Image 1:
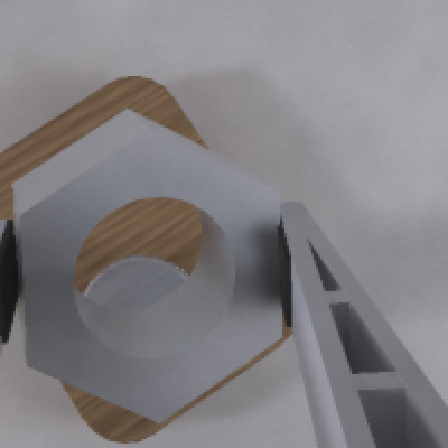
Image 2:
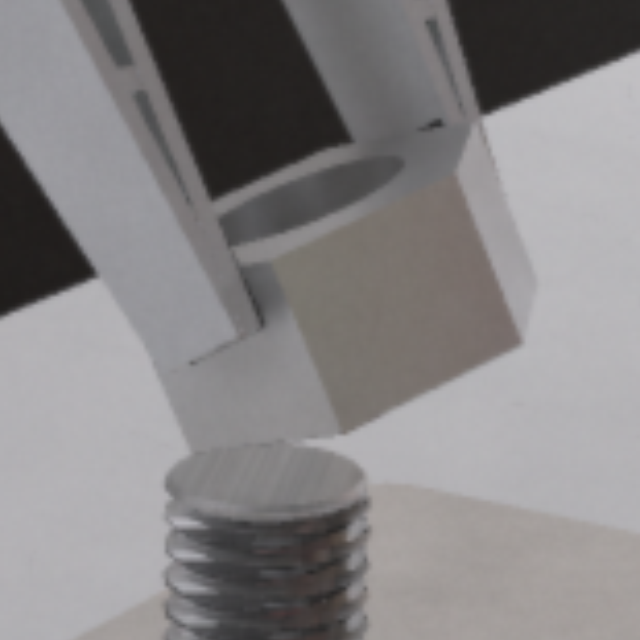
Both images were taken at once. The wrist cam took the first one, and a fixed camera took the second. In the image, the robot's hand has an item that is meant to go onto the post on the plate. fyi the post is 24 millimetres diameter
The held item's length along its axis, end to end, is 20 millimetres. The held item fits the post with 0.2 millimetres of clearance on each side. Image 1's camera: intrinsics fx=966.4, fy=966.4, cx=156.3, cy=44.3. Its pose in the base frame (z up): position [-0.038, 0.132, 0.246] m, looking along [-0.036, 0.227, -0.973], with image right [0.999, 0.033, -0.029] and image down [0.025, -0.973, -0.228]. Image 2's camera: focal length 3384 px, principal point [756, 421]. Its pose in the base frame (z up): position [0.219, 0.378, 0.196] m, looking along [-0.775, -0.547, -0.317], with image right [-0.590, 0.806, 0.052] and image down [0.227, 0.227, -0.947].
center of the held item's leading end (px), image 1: [131, 239]
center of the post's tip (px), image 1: [140, 322]
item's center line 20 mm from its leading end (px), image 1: [155, 277]
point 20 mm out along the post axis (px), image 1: [135, 328]
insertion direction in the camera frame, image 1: [0.03, 0.23, 0.97]
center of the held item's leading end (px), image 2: [369, 368]
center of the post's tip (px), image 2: [267, 473]
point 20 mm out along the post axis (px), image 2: [268, 306]
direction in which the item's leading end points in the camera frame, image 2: [0.33, 0.89, 0.31]
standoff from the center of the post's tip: 16 mm
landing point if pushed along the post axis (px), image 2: [367, 500]
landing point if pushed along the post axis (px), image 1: [136, 242]
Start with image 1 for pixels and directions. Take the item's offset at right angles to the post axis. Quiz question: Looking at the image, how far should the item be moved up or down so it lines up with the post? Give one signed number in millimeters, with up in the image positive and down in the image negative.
-14 mm
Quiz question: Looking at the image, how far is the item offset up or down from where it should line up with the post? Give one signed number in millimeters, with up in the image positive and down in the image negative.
+14 mm
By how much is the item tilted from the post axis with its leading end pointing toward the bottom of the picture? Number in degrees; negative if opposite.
-18
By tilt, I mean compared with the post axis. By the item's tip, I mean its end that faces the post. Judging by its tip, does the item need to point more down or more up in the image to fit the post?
down
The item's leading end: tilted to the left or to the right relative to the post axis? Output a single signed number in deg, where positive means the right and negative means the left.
-13
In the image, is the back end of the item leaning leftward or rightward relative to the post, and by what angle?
Rightward, 13°
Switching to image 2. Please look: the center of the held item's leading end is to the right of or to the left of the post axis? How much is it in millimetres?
right, 11 mm
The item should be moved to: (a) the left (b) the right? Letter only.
a
